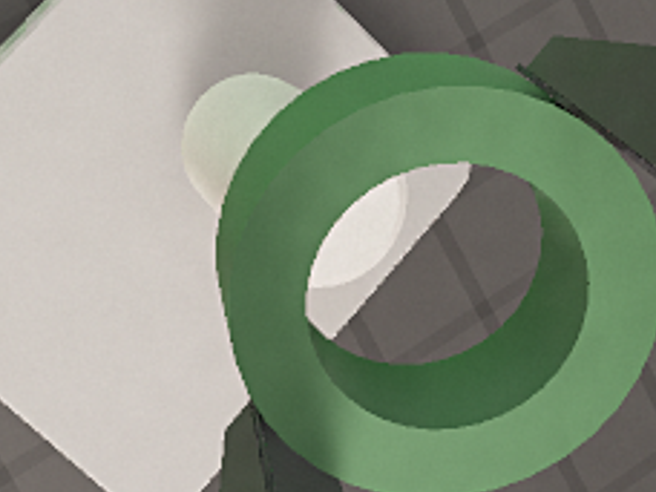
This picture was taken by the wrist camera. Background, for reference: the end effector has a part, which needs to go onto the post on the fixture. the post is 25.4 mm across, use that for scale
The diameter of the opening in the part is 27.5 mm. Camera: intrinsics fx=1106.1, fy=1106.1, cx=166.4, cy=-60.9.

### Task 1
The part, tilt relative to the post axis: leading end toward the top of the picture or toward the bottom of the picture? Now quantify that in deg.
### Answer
9 degrees up
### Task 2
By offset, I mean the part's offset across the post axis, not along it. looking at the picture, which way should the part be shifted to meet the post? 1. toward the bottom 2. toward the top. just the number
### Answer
1
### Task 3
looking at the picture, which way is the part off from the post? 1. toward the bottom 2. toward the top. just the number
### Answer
2
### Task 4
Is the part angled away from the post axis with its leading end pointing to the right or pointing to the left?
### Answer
right
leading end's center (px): [414, 245]
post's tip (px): [328, 202]
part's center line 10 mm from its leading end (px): [443, 291]
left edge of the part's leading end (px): [215, 245]
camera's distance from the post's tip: 16.3 cm
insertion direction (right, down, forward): [-0.18, -0.01, 0.98]
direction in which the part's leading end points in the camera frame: [-0.06, -0.17, 0.98]
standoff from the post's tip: 39.7 mm
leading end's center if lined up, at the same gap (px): [449, 294]
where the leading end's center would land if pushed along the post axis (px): [301, 165]
